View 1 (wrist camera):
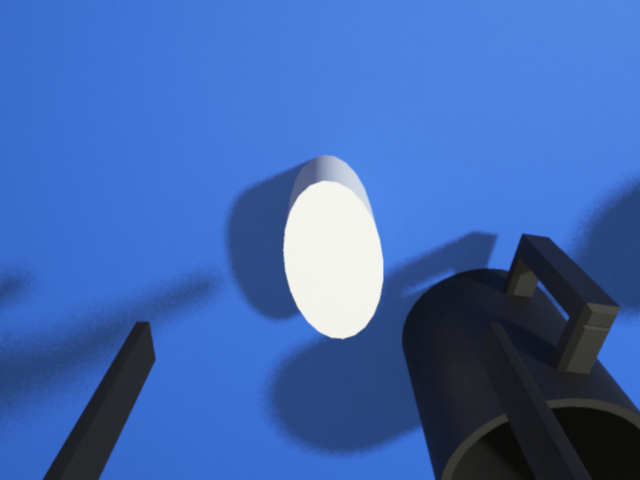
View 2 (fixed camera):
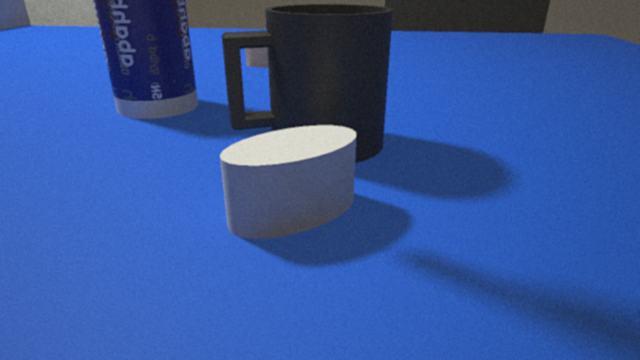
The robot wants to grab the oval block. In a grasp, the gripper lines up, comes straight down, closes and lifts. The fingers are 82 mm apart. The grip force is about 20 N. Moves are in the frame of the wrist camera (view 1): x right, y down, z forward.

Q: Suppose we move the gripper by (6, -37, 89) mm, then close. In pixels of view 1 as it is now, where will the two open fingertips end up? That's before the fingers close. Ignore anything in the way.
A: (237, 211) and (428, 212)

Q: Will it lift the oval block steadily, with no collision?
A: Yes.
